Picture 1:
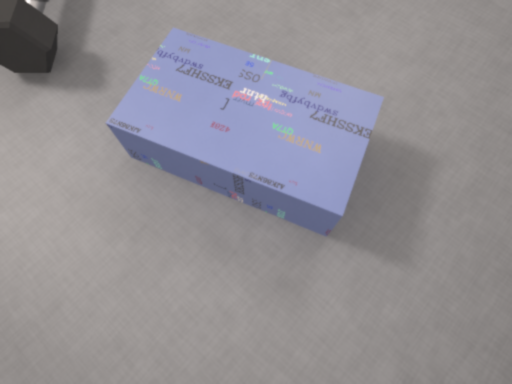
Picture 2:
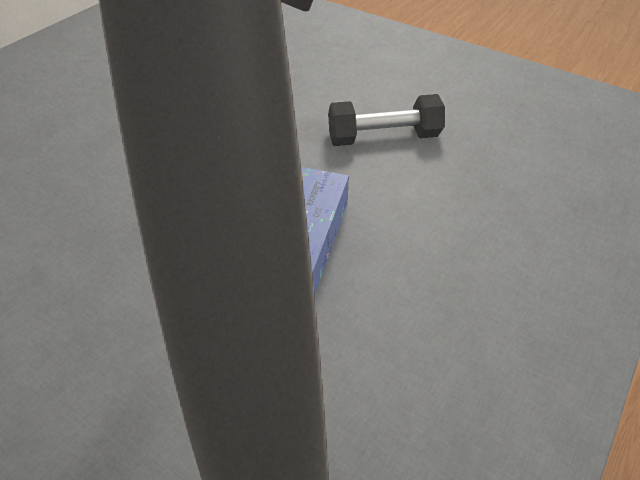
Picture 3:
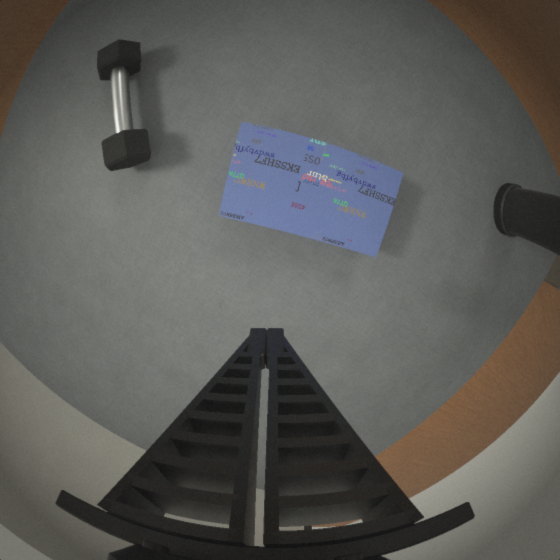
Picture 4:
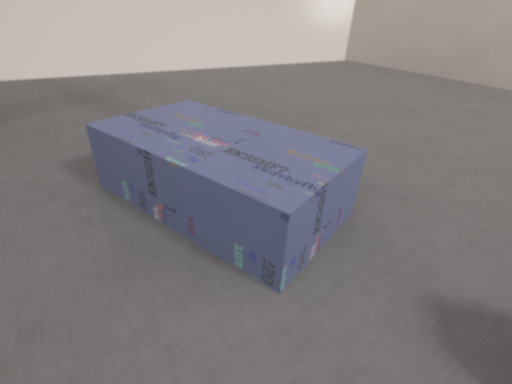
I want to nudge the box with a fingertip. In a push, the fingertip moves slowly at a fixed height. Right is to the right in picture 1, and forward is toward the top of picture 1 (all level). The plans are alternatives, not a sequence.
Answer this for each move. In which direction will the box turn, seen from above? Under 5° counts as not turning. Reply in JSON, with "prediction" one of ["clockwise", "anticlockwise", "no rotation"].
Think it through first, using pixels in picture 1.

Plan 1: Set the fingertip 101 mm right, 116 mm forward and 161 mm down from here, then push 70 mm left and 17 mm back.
Center of mass: [247, 129]
Path: [306, 73] to [221, 90]
Looking along the push, its line passes 40 mm right of the center of mass.
Pushing on the right turns it counterclockwise.
Answer: {"prediction": "anticlockwise"}

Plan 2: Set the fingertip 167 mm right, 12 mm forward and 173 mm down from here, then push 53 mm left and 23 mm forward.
Center of mass: [247, 129]
Path: [401, 194] to [327, 167]
Looking along the push, its line passes 1 mm left of the center of mass.
That leaves almost no lever to turn it.
Answer: {"prediction": "no rotation"}

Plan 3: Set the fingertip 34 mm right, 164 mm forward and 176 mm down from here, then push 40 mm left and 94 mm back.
Center of mass: [247, 129]
Path: [229, 44] to [177, 130]
Looking along the push, its line passes 56 mm right of the center of mass.
Pushing on the right turns it counterclockwise.
Answer: {"prediction": "anticlockwise"}

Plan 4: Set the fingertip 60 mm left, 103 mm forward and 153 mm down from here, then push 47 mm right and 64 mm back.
Center of mass: [247, 129]
Path: [107, 79] to [157, 150]
Looking along the push, its line passes 67 mm right of the center of mass.
Pushing on the right turns it counterclockwise.
Answer: {"prediction": "anticlockwise"}

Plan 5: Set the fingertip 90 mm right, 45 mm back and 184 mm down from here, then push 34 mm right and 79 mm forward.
Center of mass: [247, 129]
Path: [300, 274] to [337, 175]
Looking along the push, its line passes 77 mm right of the center of mass.
Pushing on the right turns it counterclockwise.
Answer: {"prediction": "anticlockwise"}
